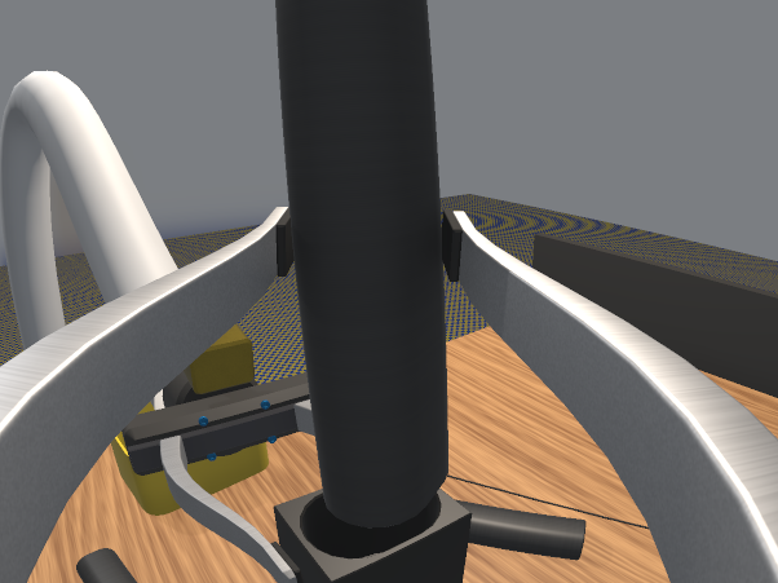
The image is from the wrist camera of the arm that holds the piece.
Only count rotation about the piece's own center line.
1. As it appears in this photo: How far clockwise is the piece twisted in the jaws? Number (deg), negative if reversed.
30

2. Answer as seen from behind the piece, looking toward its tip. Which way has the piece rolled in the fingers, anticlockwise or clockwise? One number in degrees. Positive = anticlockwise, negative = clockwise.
-30

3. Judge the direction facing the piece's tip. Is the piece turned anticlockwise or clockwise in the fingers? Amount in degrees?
anticlockwise, 30 deg
